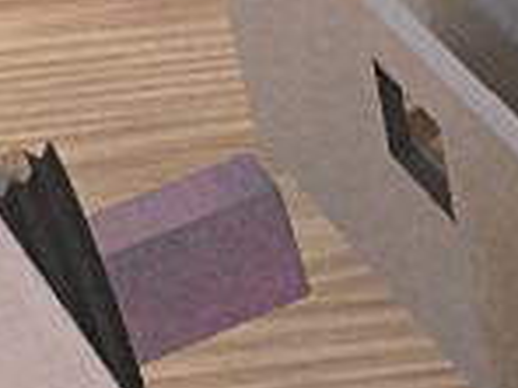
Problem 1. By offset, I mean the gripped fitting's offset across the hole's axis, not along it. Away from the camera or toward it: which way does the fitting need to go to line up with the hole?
toward
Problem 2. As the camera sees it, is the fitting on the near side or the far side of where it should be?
the far side
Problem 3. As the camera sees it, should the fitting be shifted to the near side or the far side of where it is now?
the near side
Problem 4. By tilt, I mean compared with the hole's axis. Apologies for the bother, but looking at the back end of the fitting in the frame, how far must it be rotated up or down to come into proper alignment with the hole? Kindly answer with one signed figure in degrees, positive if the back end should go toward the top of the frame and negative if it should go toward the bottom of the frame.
-6°
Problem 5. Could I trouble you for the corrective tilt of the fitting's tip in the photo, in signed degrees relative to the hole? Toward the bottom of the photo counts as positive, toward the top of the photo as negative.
-6°
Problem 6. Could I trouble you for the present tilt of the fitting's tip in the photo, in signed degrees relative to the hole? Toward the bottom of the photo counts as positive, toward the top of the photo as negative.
+6°
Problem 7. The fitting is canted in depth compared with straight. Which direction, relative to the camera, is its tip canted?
Toward the camera
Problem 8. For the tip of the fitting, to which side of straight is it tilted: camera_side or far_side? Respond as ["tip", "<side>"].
["tip", "camera_side"]
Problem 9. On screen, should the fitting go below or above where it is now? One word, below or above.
above
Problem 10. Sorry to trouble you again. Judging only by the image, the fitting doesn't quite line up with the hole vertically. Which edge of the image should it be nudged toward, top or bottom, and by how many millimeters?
Top, 1.1 mm
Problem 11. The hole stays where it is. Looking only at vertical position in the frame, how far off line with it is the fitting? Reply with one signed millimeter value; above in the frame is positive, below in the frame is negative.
-1.1 mm
